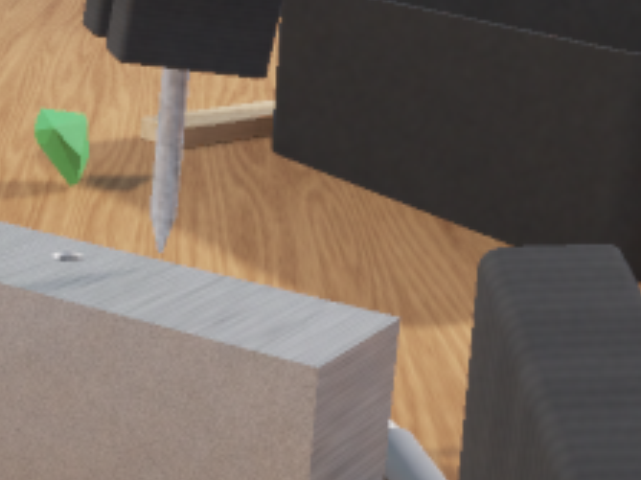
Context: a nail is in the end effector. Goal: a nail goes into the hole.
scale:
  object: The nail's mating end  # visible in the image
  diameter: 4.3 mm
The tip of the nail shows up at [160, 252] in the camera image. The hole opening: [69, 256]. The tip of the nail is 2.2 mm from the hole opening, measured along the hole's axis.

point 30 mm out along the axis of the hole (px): [72, 74]
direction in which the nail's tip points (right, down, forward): [-0.09, 0.94, 0.33]
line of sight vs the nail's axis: 73.8°
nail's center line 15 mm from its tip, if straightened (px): [163, 162]
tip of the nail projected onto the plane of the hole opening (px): [159, 265]

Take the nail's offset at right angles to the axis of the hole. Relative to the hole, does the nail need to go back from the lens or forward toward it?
Back from the lens, 3.4 mm.

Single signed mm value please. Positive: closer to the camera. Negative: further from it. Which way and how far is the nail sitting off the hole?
3.4

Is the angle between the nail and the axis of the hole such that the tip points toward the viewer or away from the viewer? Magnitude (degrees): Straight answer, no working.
0.9° toward

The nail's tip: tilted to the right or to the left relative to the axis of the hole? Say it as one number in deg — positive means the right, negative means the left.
-2.6

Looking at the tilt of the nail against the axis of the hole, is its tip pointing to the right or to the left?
left
